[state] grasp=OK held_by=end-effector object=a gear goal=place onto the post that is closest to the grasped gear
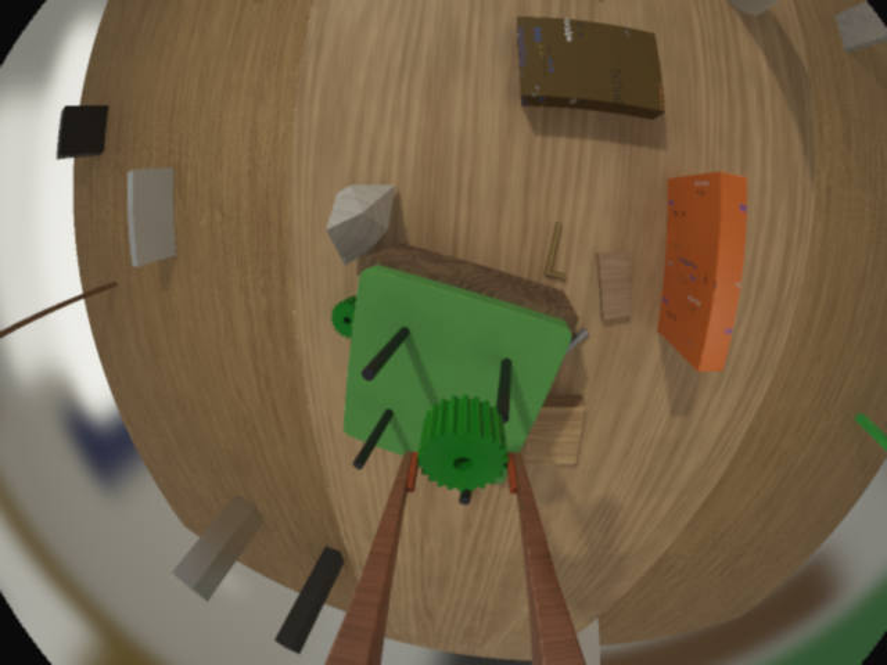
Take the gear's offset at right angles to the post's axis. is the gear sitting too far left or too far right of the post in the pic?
too far left

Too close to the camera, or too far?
Too far.

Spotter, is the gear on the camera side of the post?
No

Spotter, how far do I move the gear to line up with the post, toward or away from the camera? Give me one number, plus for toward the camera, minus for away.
+1.7 mm

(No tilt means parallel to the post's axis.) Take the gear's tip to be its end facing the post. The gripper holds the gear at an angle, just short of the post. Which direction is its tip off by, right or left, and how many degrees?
Left, 8 degrees
